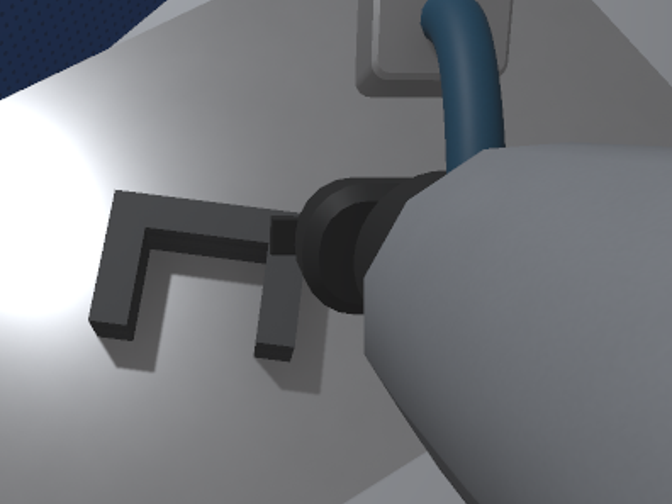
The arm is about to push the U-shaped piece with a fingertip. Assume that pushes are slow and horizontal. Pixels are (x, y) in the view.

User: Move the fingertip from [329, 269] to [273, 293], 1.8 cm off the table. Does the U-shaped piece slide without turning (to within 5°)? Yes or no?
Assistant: No
